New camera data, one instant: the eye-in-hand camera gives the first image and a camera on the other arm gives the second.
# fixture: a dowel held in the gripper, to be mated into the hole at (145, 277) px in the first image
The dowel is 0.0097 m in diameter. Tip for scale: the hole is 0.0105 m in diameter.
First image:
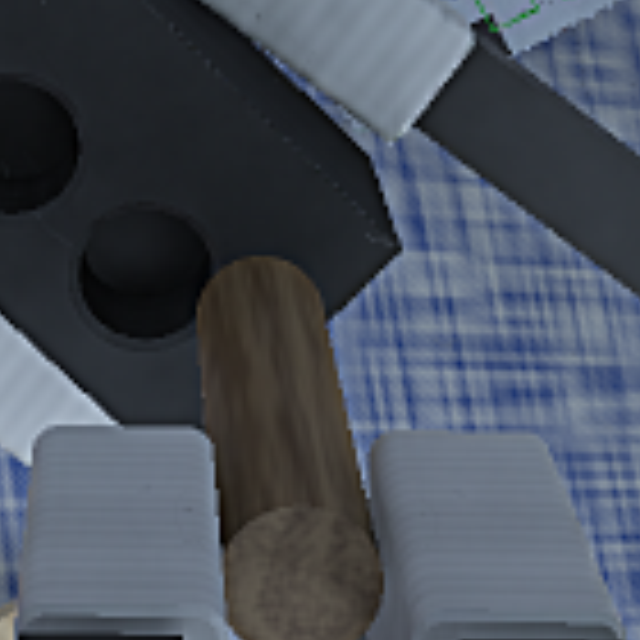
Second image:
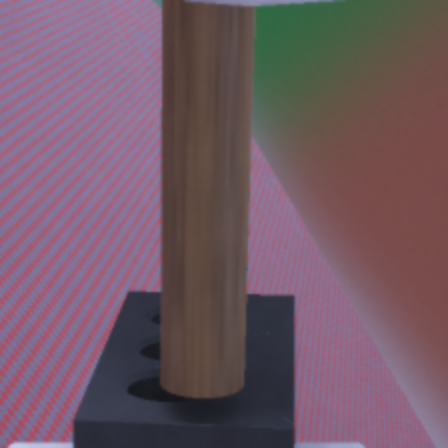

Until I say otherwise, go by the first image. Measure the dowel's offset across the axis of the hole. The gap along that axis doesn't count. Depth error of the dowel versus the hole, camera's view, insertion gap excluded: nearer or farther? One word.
farther

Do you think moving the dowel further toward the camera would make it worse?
No
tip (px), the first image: (260, 317)
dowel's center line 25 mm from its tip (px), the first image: (275, 418)
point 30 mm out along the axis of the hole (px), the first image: (147, 394)
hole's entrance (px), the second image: (169, 384)
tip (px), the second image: (202, 383)
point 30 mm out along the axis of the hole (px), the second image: (171, 138)
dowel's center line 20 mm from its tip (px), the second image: (204, 213)
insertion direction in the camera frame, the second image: [0.01, 0.92, 0.38]
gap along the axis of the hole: 3 mm
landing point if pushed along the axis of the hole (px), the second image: (201, 408)
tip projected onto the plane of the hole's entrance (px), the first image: (258, 306)
